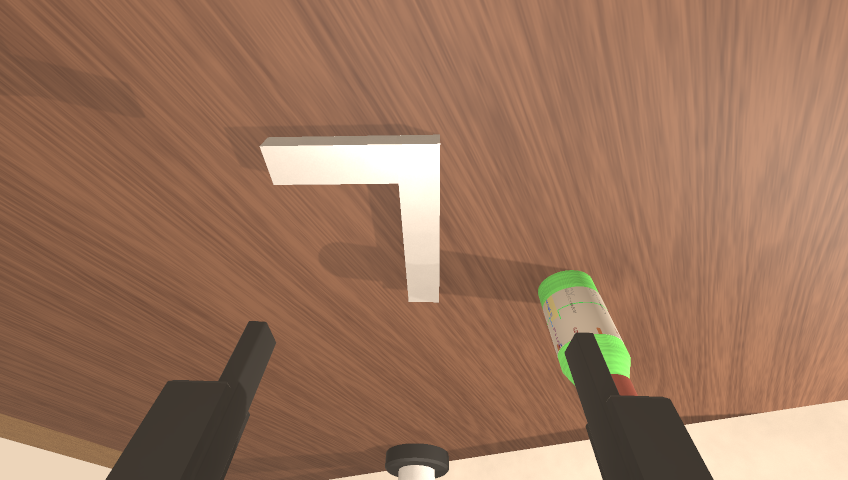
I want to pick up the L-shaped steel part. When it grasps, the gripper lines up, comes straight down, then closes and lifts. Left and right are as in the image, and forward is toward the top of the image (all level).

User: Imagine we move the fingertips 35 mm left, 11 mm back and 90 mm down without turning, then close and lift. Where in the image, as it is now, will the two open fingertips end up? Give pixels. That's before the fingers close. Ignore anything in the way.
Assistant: (275, 208) and (453, 215)

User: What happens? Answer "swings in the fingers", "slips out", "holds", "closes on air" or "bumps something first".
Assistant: holds

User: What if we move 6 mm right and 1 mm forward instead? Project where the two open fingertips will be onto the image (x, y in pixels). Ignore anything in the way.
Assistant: (289, 331) and (588, 342)

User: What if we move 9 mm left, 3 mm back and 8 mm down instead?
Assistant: (259, 319) and (536, 328)

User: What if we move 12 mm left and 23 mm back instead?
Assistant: (259, 365) and (523, 374)

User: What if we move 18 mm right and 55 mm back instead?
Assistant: (347, 403) and (575, 411)
